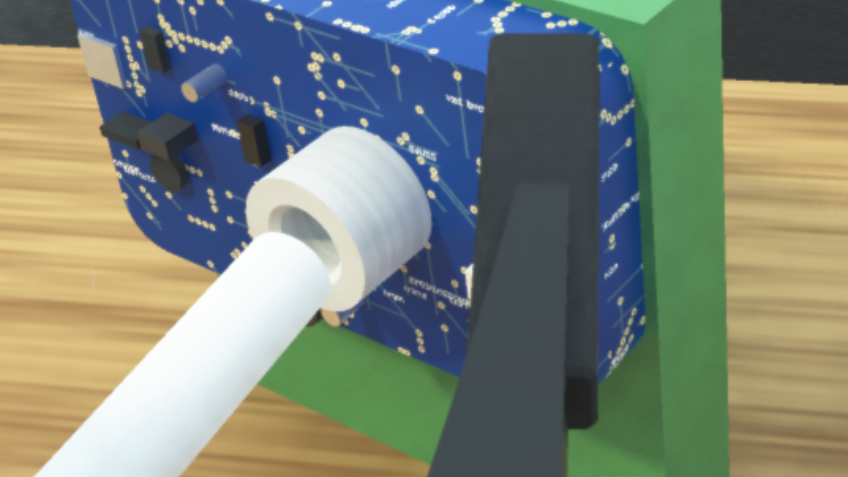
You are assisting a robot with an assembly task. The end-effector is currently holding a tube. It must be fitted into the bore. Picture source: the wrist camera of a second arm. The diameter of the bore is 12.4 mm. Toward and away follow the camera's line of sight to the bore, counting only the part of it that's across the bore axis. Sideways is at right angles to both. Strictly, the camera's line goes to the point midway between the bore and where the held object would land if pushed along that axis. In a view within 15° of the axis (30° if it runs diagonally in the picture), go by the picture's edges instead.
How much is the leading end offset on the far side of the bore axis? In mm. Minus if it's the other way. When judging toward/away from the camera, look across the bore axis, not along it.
-36
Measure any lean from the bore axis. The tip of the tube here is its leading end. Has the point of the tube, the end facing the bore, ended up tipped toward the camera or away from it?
Away from it
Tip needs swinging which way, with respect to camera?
Toward the camera.
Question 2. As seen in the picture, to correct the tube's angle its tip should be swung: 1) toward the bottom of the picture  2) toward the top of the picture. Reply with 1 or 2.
1
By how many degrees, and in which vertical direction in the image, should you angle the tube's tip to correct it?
8° down
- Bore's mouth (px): [304, 245]
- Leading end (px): [290, 270]
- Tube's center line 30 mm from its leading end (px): [153, 426]
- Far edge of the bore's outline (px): [287, 258]
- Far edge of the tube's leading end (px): [267, 289]
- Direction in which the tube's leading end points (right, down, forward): [0.38, -0.54, 0.75]
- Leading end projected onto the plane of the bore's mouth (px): [418, 169]
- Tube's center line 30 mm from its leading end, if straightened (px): [114, 409]
